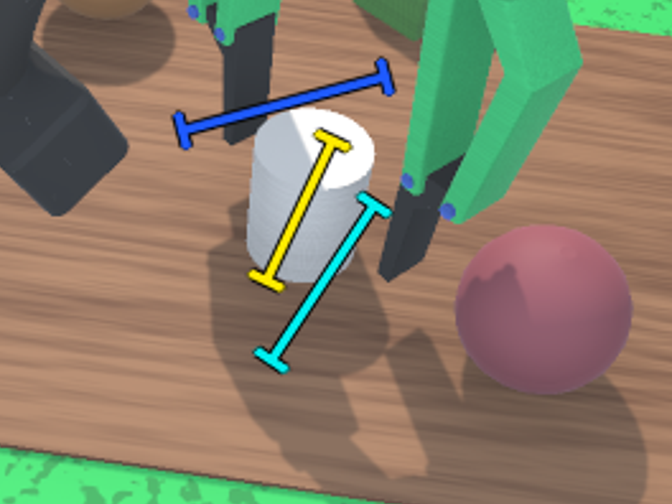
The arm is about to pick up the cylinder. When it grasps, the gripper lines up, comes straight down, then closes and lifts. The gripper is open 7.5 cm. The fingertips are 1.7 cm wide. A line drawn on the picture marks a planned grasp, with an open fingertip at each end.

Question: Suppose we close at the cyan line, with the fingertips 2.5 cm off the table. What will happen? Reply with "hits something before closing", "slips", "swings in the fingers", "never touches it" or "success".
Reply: hits something before closing
